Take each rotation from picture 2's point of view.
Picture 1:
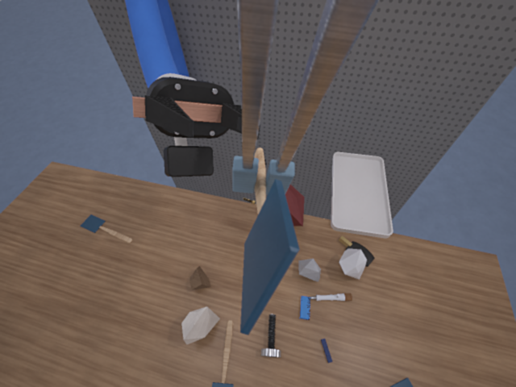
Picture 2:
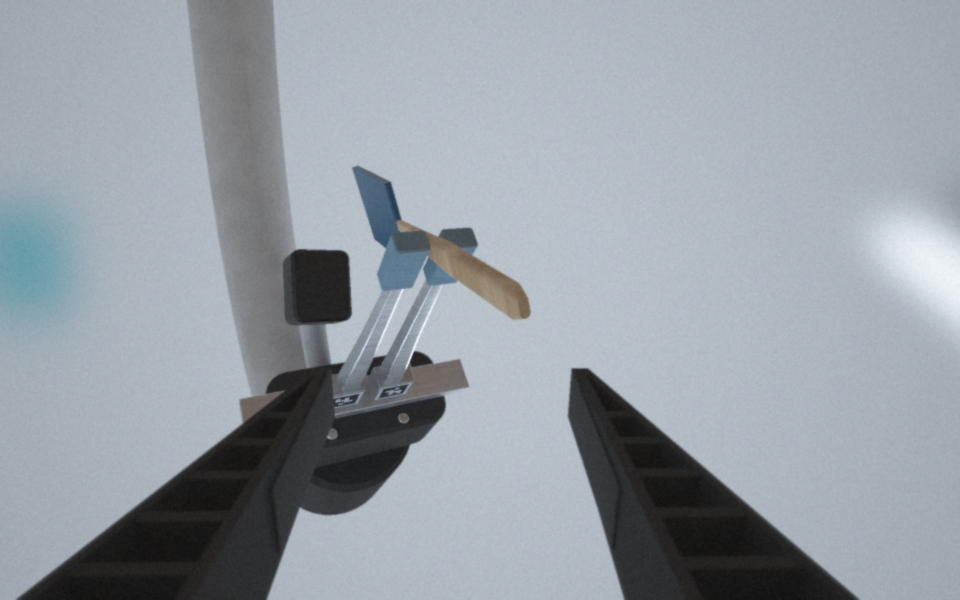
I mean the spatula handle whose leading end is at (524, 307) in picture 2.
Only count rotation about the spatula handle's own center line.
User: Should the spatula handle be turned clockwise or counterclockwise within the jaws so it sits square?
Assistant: clockwise
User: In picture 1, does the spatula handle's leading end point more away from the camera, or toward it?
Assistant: away
